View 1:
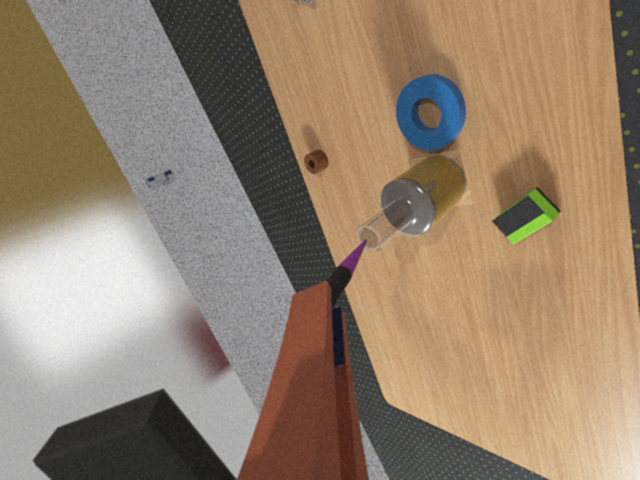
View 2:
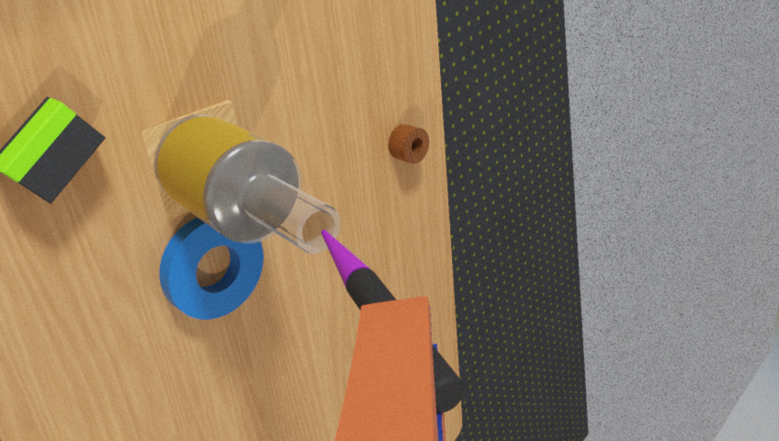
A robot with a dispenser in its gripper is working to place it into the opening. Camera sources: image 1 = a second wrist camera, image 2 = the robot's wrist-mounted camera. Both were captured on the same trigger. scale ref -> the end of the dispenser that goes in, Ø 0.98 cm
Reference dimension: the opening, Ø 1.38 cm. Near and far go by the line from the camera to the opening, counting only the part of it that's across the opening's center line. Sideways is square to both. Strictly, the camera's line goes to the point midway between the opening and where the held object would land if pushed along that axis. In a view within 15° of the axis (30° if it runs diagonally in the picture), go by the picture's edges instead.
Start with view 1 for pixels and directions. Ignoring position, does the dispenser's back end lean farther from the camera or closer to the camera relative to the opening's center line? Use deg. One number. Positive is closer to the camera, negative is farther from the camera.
14
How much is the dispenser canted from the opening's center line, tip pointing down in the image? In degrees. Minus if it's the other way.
-9
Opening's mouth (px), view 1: (368,238)
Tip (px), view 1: (365,240)
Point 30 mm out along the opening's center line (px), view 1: (339,261)
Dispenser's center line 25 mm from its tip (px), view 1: (351,260)
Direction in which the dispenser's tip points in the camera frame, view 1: [0.40, -0.45, 0.80]
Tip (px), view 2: (323,232)
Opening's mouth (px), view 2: (318,229)
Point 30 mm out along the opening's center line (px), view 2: (369,258)
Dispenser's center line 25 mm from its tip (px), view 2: (346,262)
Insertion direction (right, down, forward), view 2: [-0.64, -0.31, 0.70]
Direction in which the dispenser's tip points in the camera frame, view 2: [-0.39, -0.38, 0.84]
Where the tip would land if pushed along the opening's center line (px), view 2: (318,229)
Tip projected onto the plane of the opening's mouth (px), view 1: (368,238)
